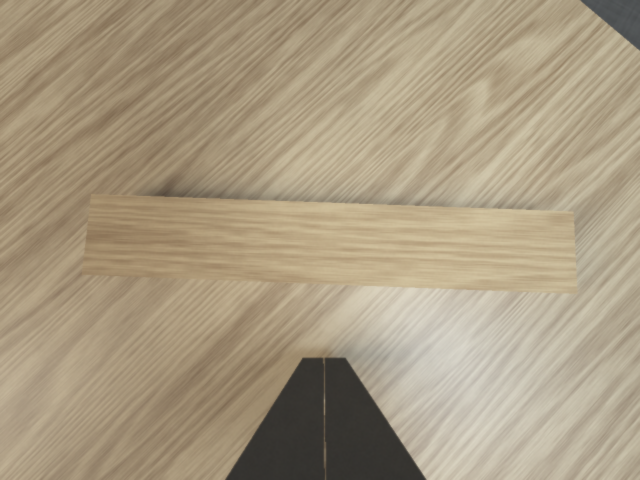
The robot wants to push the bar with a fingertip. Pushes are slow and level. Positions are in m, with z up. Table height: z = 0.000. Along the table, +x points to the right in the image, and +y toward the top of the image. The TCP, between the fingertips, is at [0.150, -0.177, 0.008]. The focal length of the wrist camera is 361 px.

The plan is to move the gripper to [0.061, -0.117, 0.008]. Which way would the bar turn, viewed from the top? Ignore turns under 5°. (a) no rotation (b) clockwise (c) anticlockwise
b

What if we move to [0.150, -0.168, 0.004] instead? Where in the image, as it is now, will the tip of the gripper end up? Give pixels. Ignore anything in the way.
[324, 339]

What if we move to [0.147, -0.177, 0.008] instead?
[312, 366]
